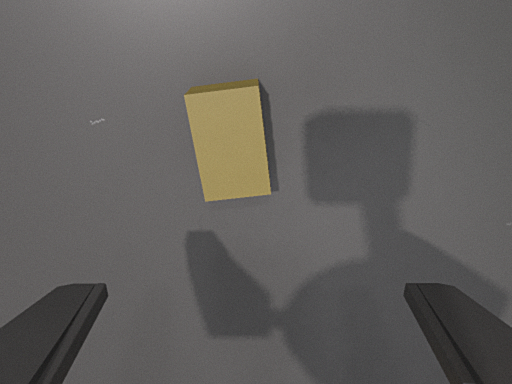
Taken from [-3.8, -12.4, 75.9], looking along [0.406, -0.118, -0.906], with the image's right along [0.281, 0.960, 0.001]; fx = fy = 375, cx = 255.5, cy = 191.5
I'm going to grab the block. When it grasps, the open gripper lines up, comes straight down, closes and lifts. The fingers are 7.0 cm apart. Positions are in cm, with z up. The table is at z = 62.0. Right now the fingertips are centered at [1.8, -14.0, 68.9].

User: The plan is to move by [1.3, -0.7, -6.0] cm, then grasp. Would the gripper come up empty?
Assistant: Yes

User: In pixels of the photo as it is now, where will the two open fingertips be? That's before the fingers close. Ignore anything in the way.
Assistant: [159, 217] and [335, 217]

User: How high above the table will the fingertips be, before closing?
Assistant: 0.9 cm

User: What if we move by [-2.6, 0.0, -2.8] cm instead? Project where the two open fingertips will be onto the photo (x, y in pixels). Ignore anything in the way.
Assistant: [101, 148] and [356, 148]

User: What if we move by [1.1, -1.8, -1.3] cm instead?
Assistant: [84, 302] and [329, 301]

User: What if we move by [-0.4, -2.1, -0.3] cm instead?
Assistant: [28, 284] and [311, 284]

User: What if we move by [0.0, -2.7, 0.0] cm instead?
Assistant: [5, 313] and [291, 313]

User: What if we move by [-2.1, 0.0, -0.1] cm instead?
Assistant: [66, 209] and [389, 209]

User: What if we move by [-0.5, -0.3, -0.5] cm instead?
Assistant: [95, 262] and [381, 262]

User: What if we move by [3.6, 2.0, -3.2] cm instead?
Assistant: [240, 294] and [441, 294]
